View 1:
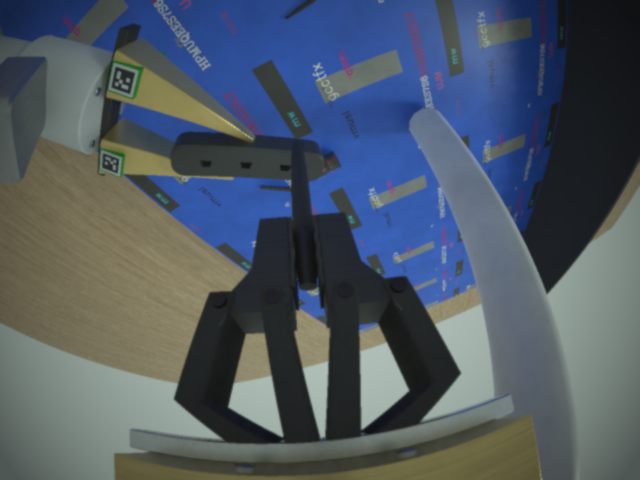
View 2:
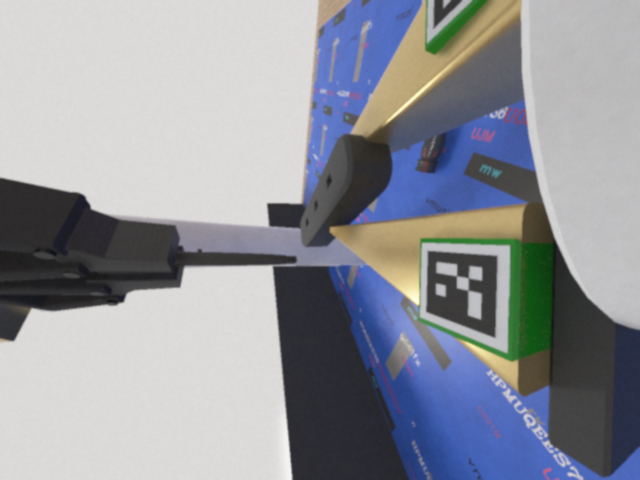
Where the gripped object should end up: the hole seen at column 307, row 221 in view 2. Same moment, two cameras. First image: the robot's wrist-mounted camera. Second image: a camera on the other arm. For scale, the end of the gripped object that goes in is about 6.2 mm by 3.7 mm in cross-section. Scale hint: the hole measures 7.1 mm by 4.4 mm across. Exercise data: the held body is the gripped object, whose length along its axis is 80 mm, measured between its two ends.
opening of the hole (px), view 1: (285, 168)
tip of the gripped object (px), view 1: (297, 142)
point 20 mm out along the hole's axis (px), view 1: (289, 190)
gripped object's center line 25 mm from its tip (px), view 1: (299, 173)
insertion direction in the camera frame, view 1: [-0.19, -0.78, 0.60]
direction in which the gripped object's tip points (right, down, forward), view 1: [-0.10, -0.80, 0.59]
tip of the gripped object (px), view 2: (295, 259)
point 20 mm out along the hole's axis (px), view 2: (273, 222)
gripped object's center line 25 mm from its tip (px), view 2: (249, 259)
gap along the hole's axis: 0.8 cm
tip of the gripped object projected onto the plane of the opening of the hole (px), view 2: (310, 259)
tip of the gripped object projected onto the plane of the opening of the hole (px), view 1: (295, 134)
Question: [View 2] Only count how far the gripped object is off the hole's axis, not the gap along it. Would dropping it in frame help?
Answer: No
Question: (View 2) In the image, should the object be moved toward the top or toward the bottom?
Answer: Top
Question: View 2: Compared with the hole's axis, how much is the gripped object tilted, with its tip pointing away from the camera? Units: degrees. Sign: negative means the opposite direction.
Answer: 4
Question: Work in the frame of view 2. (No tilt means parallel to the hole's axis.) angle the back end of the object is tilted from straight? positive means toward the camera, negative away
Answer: +4°
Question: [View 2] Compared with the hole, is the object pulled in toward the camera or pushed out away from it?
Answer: Pulled in
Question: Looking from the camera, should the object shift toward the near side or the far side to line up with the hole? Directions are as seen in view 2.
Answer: Far side
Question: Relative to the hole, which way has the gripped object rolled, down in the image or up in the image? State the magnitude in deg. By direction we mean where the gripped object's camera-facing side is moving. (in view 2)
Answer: 4° down
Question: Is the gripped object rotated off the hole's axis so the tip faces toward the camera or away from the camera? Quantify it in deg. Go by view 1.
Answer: 1° toward
